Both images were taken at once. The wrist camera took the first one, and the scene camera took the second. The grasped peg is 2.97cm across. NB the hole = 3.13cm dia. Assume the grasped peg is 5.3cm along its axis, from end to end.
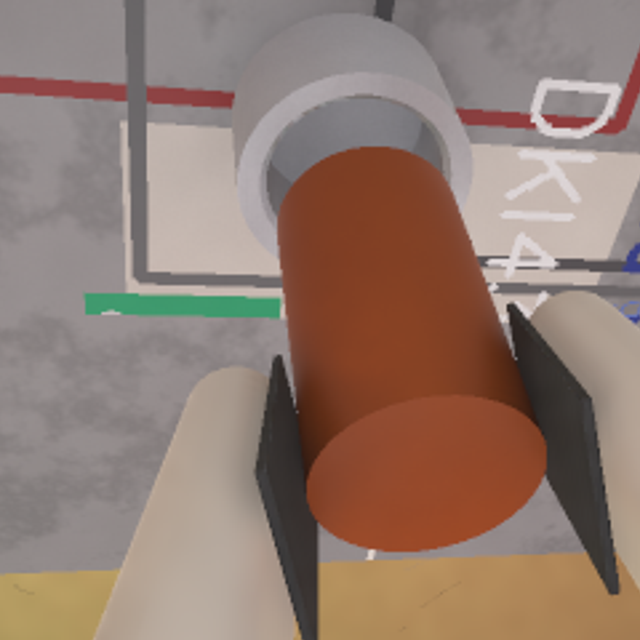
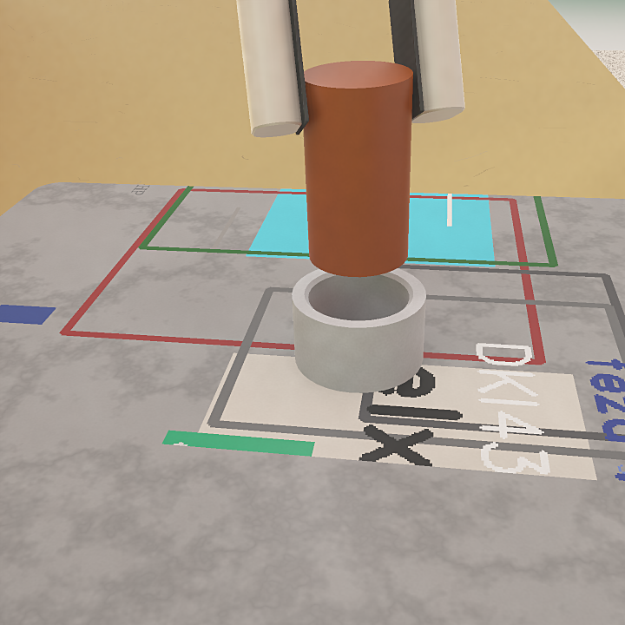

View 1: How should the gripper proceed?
It's lined up and straight, so push it straight in.
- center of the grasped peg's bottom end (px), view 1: (367, 226)
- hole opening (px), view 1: (356, 184)
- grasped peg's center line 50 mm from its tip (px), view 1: (423, 460)
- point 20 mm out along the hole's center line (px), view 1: (374, 253)
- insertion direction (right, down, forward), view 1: [-0.15, -0.68, 0.72]
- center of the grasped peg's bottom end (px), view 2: (358, 253)
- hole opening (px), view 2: (358, 292)
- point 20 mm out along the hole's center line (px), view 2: (358, 233)
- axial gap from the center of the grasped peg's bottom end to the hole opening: 13.2 mm
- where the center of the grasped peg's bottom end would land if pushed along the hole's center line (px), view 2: (358, 292)
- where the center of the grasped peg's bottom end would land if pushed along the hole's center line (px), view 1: (356, 182)
